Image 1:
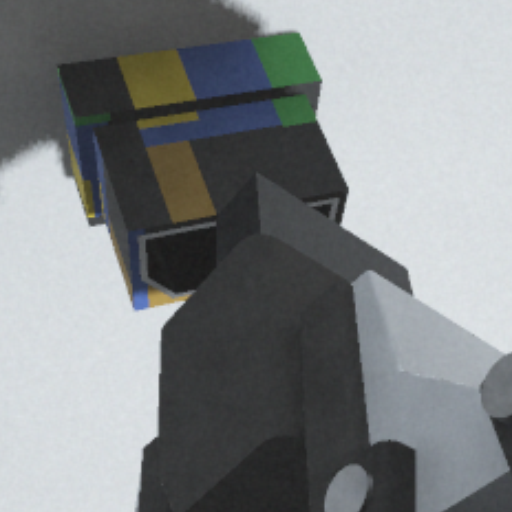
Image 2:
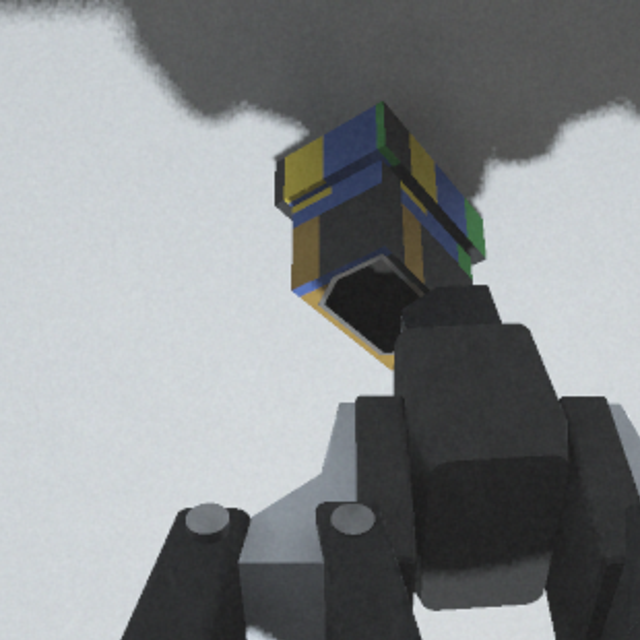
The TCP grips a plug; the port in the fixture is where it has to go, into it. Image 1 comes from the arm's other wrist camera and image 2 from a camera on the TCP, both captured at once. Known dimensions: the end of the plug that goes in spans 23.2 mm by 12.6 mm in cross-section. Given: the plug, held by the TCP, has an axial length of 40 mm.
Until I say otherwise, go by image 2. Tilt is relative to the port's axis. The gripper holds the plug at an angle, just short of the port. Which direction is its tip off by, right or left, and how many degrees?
Left, 5.7 degrees
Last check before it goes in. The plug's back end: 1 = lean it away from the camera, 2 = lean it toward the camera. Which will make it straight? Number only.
1
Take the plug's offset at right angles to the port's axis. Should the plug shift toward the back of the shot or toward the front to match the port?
Toward the front
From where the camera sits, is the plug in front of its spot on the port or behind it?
behind
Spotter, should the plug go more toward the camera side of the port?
Yes
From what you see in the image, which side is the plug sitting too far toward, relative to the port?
The right
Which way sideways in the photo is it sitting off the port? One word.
right
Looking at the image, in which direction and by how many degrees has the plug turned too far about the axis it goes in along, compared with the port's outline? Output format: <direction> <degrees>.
clockwise 35.9
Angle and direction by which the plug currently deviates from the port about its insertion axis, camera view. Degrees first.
35.9° clockwise
